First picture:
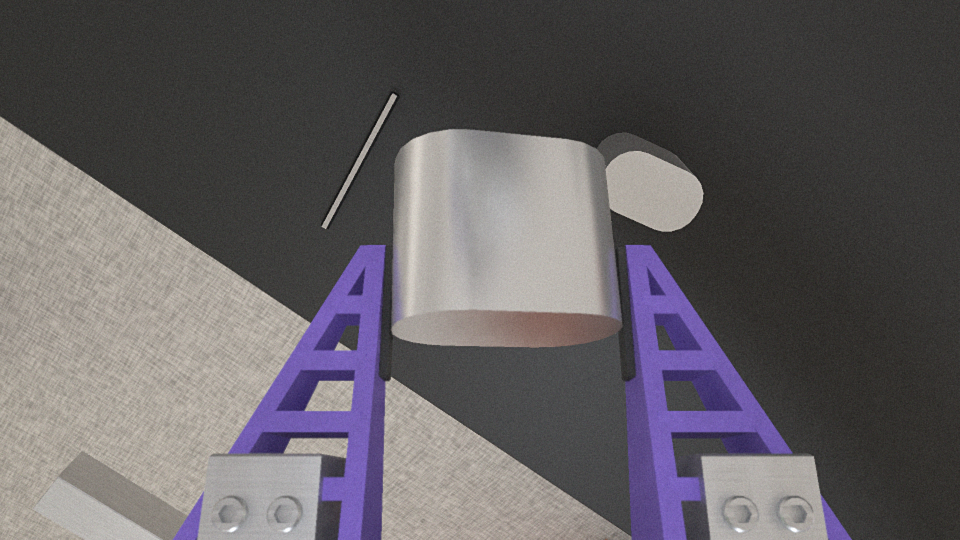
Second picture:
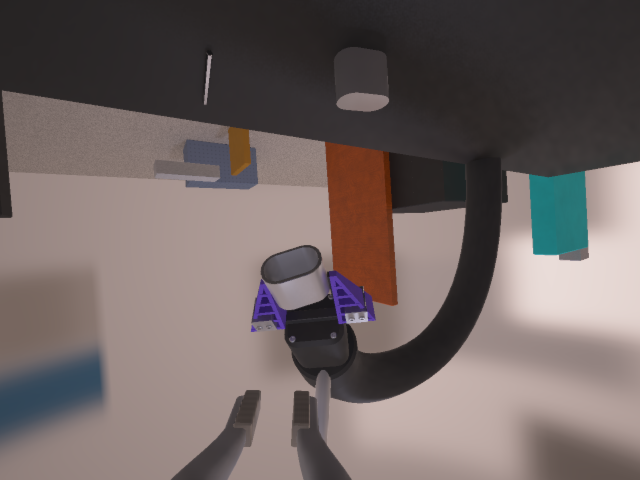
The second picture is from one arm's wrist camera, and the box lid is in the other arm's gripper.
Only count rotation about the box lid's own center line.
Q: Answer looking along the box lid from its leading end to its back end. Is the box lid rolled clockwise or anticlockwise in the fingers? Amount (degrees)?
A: Anticlockwise, 13 degrees
